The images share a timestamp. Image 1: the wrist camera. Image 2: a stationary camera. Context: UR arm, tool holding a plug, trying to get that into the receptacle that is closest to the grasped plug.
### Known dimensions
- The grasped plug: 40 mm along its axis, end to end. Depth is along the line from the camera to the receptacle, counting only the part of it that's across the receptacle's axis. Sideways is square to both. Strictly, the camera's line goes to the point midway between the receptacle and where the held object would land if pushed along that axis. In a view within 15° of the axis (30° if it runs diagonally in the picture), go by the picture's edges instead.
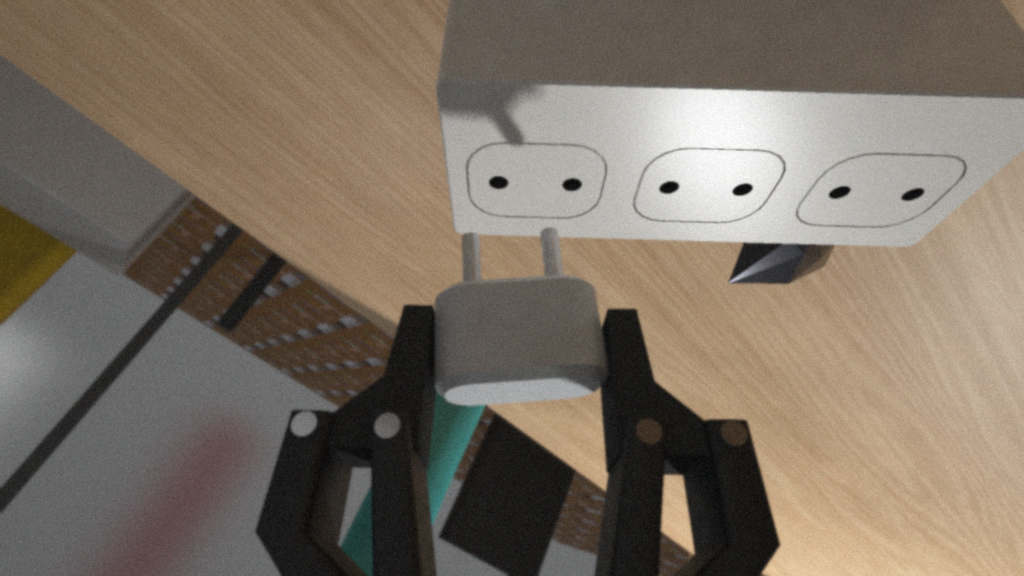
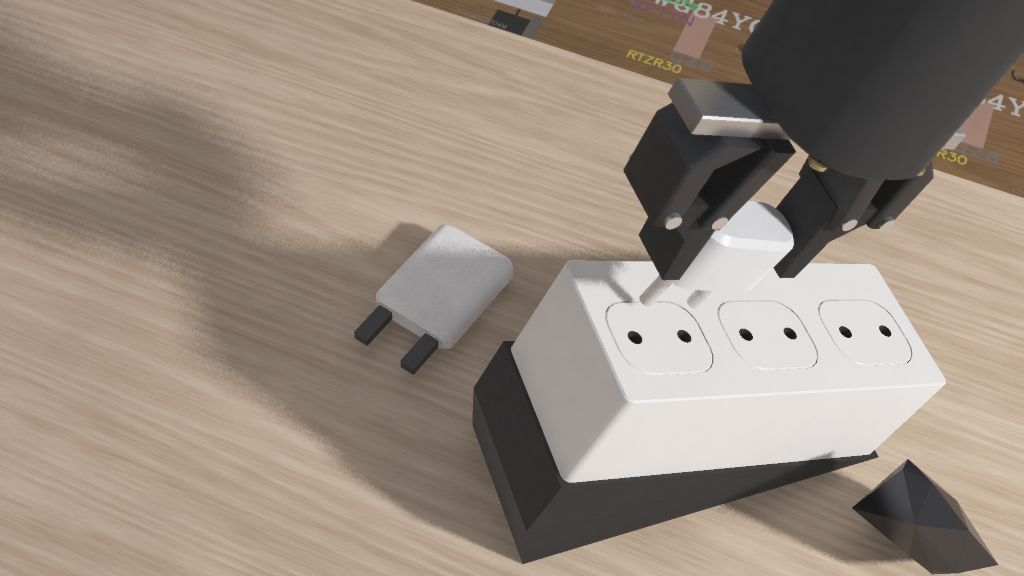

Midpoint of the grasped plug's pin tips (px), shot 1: [509, 233]
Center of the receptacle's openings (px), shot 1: [535, 183]
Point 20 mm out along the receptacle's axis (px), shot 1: [535, 247]
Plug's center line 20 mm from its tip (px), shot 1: [515, 307]
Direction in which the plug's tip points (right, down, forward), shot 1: [-0.07, -0.88, 0.47]
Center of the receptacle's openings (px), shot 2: [659, 336]
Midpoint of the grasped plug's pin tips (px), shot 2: [668, 302]
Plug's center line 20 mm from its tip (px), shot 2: [707, 262]
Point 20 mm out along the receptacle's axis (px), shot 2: [691, 296]
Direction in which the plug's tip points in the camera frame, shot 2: [-0.49, 0.60, 0.64]
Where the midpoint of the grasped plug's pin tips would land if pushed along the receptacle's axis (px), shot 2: [643, 336]
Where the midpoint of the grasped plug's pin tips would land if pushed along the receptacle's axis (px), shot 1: [511, 181]
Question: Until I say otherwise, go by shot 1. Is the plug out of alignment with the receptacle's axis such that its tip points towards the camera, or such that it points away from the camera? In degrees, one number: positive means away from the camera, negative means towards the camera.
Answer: -2
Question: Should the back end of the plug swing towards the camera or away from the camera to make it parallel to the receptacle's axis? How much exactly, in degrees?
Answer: 2° towards
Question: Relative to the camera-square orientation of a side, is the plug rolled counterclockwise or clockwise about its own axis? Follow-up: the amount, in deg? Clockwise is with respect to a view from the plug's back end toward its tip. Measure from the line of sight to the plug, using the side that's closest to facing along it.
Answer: 2° clockwise
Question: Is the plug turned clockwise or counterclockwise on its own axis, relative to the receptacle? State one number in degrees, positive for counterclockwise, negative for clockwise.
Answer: +1
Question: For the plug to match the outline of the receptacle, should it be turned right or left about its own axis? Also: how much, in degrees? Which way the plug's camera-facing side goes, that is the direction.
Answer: 1° right
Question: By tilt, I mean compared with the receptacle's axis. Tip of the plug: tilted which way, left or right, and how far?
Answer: 6° to the left
